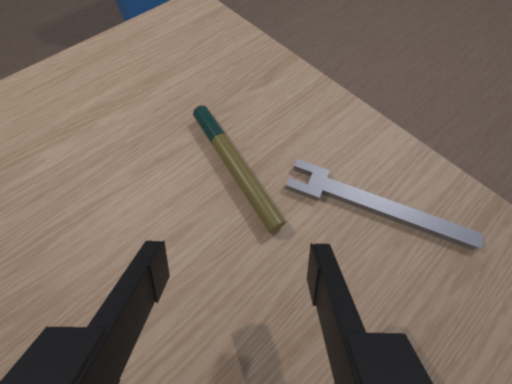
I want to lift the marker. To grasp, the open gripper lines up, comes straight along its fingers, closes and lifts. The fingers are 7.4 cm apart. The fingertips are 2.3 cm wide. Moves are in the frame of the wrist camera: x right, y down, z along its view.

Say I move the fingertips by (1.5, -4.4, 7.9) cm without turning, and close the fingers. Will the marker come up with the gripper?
No

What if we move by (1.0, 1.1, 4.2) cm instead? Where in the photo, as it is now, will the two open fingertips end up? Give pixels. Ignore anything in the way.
(202, 259) and (310, 261)

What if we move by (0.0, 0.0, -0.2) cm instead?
(166, 259) and (308, 262)

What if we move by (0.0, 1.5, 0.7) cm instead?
(171, 281) and (305, 284)
